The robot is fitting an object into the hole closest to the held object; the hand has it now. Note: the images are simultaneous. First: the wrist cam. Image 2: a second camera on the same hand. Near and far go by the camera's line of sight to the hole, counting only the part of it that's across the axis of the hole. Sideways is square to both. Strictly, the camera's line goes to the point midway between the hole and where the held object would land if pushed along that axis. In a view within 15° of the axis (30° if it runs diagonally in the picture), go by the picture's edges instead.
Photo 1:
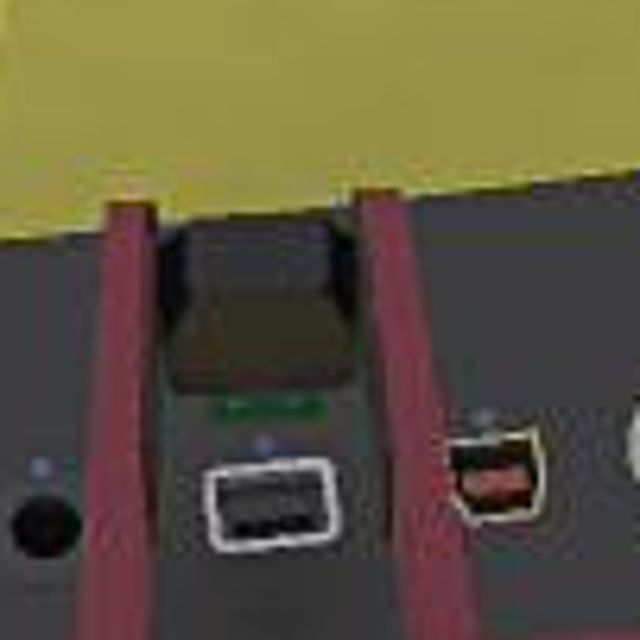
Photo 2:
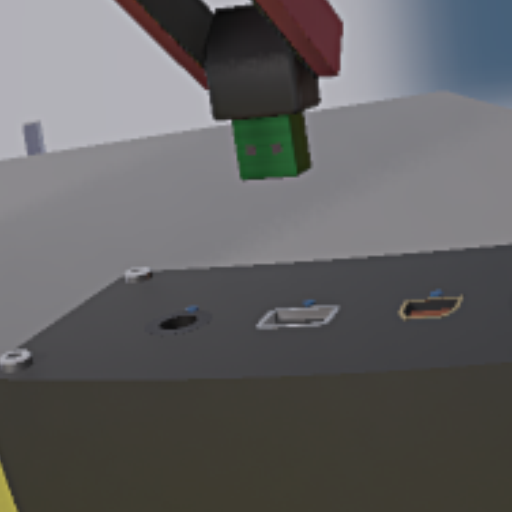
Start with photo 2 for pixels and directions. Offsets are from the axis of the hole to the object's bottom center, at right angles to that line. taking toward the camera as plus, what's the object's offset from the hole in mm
-2.4 mm
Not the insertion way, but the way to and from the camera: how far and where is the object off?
2.4 mm too far from the camera
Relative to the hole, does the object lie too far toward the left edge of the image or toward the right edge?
It lies too far toward the right edge.
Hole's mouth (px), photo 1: (271, 504)
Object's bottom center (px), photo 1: (263, 389)
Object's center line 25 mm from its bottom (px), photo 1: (256, 262)
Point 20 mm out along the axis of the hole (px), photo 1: (268, 426)
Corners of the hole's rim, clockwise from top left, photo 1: (212, 477), (322, 465), (331, 531), (220, 544)
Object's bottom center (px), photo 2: (276, 174)
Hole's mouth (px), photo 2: (298, 317)
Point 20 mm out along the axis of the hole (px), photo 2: (275, 195)
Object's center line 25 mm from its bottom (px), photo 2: (254, 16)
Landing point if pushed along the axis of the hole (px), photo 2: (302, 311)
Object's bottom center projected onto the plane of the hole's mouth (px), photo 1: (268, 481)
